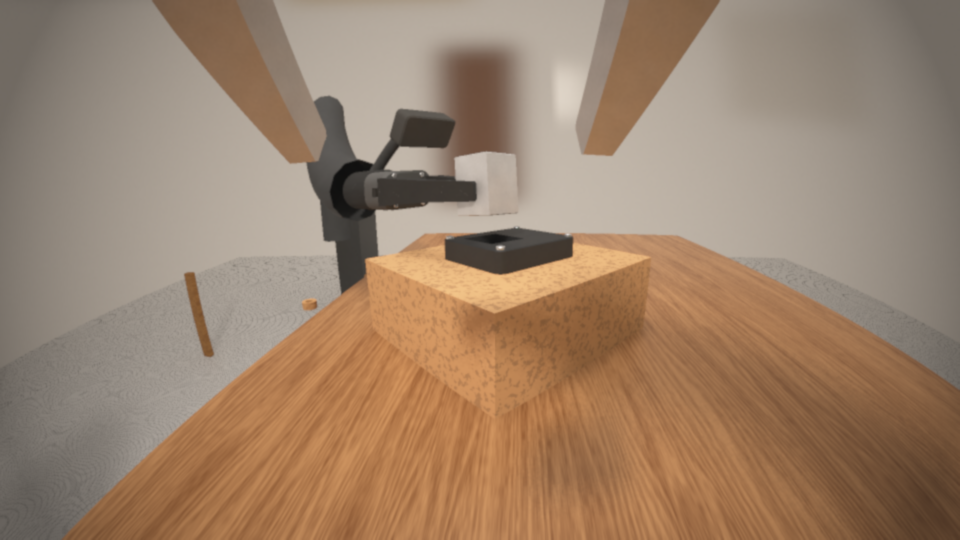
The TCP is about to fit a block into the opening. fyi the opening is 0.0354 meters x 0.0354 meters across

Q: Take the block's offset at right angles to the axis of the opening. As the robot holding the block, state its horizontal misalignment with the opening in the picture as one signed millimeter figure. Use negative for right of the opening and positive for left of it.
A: +4.1 mm

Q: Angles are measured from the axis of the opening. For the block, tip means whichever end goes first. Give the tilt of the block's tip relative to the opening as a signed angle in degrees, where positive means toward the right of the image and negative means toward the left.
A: +2°

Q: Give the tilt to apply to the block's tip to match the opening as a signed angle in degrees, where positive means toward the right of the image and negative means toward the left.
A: -2°

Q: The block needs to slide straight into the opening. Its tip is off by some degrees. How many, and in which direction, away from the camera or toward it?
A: 4 degrees, toward the camera.
